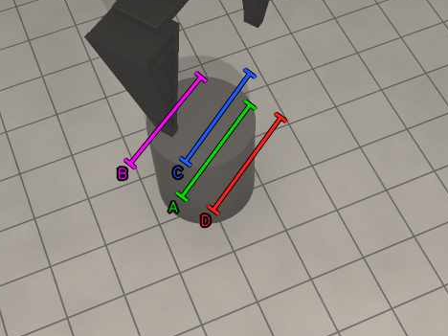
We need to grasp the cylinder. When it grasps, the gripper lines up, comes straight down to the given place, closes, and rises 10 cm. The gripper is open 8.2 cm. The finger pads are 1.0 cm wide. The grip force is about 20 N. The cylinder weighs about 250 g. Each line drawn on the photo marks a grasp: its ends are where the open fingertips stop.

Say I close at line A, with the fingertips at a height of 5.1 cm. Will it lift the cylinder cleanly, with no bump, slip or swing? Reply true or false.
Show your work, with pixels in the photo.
Open fingertips: (181, 196) and (250, 104)
Way in: clear.
The fingers overlap it by 2.6 cm from their tips.
Width at the pads: 6.6 cm
Once gripped, the pads press on it about 10° from head-on.
Weight: about 250 g
Center of mass: (203, 152), 1.1 cm horizontally from the middle of where it's gripped
The pads can hold that.
Answer: true
